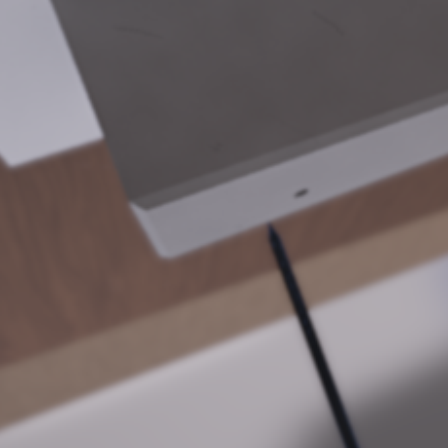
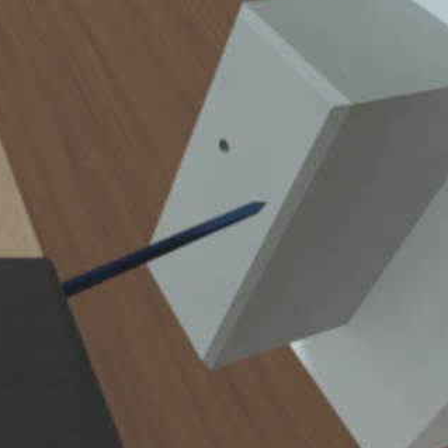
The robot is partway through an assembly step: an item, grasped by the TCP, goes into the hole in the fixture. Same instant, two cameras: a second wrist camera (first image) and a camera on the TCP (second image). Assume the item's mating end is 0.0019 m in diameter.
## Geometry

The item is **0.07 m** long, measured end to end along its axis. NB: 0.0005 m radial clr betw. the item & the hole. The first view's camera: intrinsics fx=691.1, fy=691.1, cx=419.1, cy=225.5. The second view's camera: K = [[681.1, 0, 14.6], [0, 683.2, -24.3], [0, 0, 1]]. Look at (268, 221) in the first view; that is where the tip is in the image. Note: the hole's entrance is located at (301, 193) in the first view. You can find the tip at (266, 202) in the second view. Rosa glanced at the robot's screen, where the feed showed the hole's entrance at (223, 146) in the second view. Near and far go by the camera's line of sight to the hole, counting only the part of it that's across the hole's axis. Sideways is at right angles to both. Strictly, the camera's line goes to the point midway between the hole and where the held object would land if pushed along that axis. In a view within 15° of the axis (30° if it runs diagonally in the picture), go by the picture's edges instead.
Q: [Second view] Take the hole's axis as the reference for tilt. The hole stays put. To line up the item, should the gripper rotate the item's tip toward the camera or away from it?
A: Rotate the tip 9° toward the camera.
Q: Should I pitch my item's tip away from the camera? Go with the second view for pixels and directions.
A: No.
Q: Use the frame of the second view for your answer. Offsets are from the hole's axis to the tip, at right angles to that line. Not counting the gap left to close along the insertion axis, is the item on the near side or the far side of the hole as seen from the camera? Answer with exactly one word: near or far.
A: near
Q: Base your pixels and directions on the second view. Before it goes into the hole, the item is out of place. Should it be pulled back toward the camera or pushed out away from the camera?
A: Pushed out
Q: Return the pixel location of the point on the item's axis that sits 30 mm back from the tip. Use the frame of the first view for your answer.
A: (342, 420)
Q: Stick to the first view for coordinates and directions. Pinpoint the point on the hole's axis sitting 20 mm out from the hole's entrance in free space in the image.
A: (348, 296)
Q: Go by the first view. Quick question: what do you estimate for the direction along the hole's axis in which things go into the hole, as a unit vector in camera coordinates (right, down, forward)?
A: [-0.43, -0.87, 0.22]
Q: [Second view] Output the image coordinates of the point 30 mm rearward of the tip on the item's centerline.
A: (117, 267)
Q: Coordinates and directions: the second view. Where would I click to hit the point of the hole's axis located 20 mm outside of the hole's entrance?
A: (131, 164)
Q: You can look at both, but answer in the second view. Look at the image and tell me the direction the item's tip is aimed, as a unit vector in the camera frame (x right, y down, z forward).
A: [0.84, -0.10, 0.53]
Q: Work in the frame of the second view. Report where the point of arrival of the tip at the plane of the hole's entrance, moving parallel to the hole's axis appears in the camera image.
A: (312, 191)
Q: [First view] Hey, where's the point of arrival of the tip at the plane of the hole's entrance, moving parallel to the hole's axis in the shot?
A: (244, 166)
